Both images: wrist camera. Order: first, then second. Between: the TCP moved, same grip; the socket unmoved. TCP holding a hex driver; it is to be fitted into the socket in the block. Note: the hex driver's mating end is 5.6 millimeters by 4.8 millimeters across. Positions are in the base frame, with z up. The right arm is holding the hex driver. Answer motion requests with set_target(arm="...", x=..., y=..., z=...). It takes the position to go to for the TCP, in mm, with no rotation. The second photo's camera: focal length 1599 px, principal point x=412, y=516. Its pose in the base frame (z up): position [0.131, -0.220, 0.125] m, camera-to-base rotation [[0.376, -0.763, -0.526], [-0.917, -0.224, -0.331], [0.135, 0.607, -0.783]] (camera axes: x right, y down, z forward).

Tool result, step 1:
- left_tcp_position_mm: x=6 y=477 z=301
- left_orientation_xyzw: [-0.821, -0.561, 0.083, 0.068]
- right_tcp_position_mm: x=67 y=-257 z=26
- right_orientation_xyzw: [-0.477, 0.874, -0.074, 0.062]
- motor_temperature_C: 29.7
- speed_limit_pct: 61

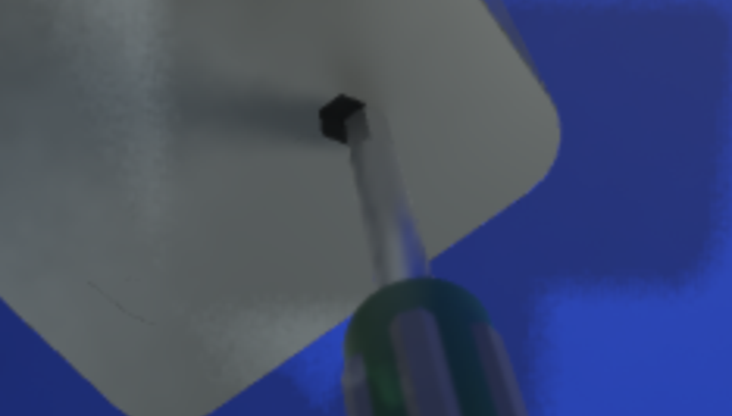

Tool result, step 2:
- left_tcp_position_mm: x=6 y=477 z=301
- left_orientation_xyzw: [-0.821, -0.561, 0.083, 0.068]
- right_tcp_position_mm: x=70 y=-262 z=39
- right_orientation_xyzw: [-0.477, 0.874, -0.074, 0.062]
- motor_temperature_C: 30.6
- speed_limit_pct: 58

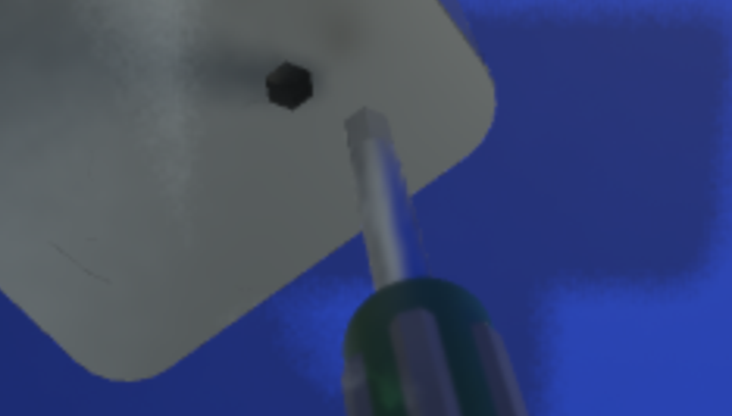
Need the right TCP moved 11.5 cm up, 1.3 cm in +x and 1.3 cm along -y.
set_target(arm="right", x=83, y=-275, z=154)
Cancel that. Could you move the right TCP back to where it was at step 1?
set_target(arm="right", x=67, y=-257, z=26)
